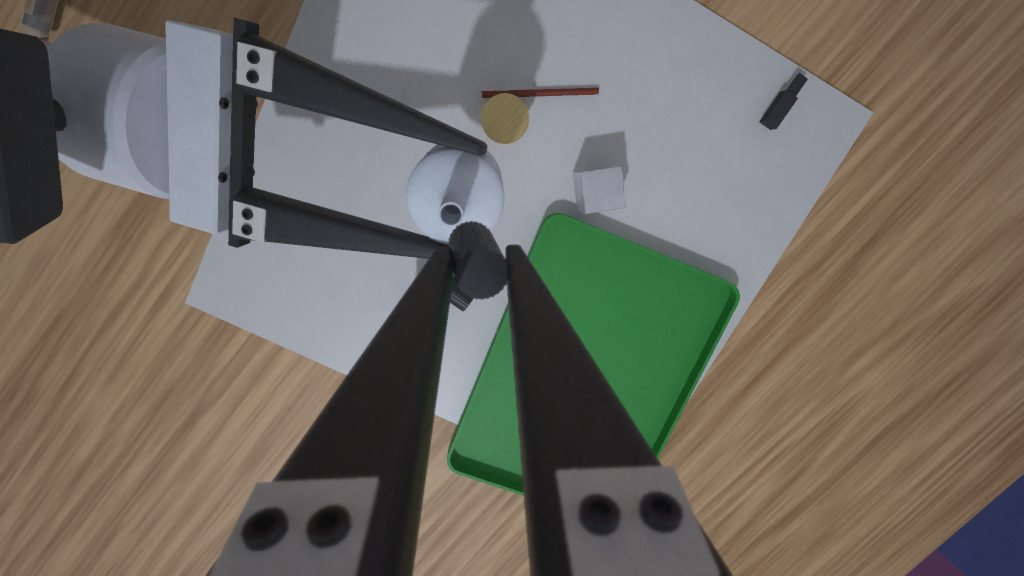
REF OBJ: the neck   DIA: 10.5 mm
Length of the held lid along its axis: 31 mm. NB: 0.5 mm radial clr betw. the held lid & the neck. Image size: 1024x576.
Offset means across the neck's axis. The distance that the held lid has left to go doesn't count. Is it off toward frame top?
No
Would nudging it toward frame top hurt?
No
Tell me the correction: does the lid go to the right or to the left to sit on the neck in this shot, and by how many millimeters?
To the left, 9.2 millimeters
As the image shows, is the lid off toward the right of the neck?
Yes
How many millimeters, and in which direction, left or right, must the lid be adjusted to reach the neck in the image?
9.2 mm, left
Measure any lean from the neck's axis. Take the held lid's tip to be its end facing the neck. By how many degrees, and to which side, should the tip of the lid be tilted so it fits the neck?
8° to the right
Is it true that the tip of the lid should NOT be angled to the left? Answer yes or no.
yes
